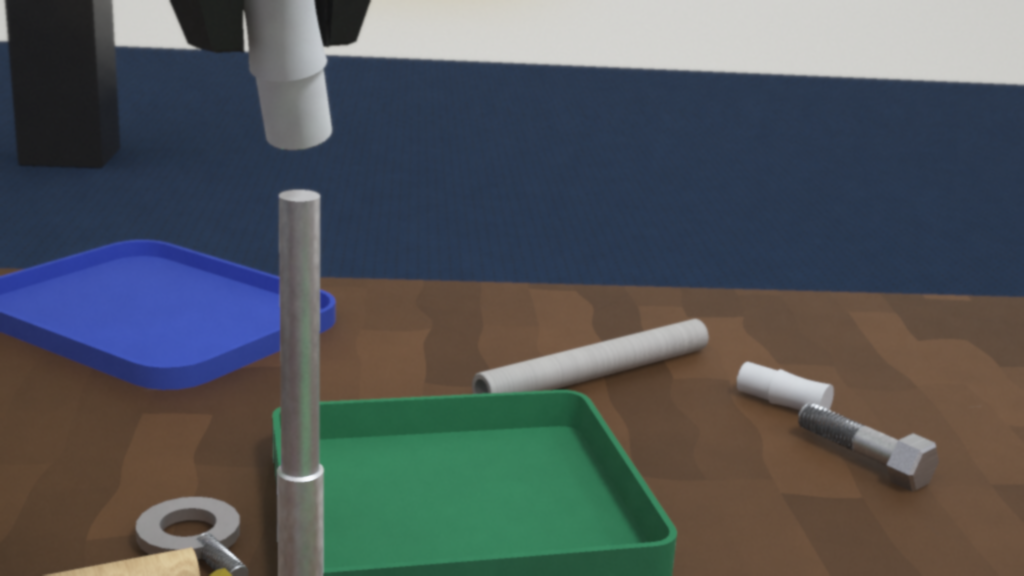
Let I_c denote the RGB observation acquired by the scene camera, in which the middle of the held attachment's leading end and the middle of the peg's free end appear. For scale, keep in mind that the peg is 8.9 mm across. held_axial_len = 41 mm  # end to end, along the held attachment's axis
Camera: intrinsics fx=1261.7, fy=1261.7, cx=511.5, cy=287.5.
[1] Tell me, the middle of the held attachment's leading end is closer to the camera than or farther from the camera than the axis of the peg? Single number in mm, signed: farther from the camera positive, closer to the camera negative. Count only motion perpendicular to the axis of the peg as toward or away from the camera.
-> -0.2

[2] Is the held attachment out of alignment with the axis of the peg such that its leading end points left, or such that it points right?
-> Right

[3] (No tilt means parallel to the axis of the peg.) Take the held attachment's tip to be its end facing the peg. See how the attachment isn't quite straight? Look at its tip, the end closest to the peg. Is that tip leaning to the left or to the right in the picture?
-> Right

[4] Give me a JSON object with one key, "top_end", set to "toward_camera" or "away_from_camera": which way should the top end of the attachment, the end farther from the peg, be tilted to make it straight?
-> {"top_end": "away_from_camera"}
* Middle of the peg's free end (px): [299, 195]
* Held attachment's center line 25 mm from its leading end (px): [282, 25]
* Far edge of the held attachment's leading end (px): [298, 119]
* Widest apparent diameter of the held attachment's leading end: 66 px
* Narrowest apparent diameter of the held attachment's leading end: 31 px
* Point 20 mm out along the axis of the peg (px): [299, 104]
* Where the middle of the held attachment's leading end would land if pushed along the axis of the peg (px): [299, 195]
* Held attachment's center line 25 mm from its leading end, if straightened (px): [298, 16]
